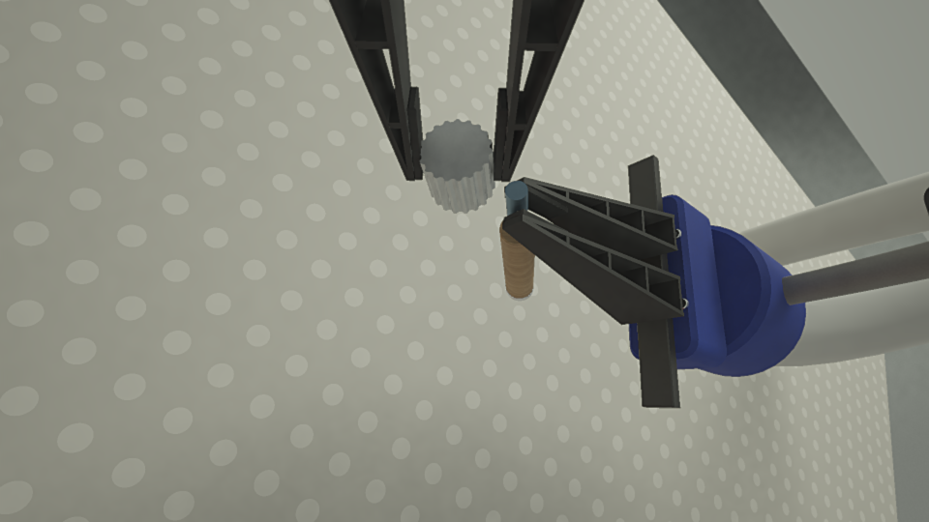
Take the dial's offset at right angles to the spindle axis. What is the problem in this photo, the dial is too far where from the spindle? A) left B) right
A
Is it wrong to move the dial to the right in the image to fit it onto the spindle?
No
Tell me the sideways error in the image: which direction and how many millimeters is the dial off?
Left, 17.2 mm
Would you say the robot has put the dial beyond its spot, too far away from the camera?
No
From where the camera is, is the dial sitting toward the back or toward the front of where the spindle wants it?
front
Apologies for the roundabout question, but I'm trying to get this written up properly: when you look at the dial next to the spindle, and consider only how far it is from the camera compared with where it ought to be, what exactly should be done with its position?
Move it farther from the camera
